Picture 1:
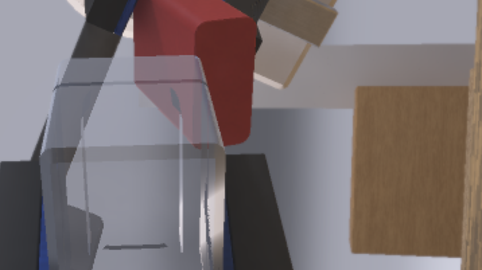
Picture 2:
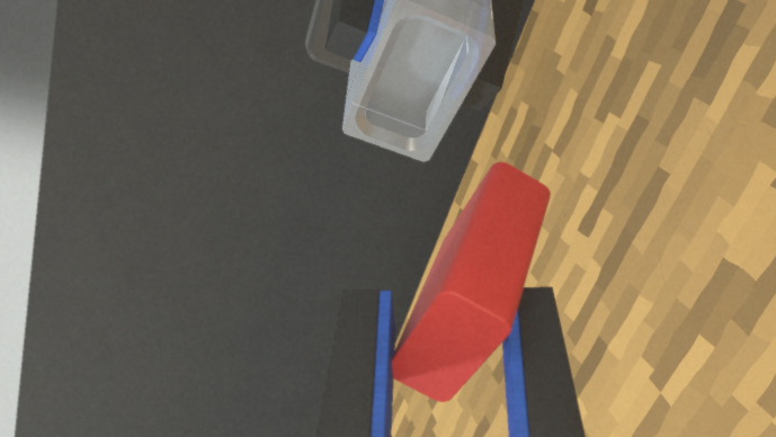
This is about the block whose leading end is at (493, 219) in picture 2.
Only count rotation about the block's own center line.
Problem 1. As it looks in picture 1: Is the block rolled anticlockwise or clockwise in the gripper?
anticlockwise
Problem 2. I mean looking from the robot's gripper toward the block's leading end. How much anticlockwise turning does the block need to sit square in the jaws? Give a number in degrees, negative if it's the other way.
+26
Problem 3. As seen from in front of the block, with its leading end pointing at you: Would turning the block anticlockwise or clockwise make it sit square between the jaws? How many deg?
clockwise, 26°
